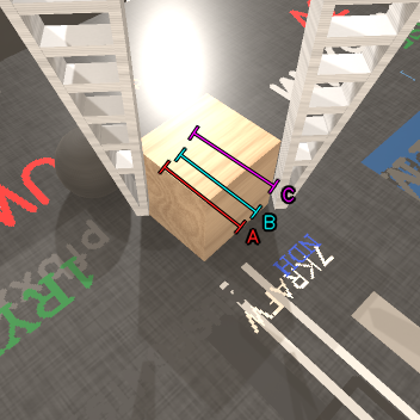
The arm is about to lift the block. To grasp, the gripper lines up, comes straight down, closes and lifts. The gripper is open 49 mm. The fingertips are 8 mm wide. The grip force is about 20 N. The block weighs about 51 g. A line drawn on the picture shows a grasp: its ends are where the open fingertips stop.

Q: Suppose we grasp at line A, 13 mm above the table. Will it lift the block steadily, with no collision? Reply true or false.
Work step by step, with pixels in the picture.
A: Open fingertips: [164, 167] and [240, 226]
Way in: clear.
The fingers overlap it by 31 mm from their tips.
Width at the pads: 41 mm
Once gripped, the pads press on it head-on.
Weight: about 51 g
Center of mass: [205, 176], 4 mm horizontally from the middle of where it's gripped
The pads can hold that.
Answer: true
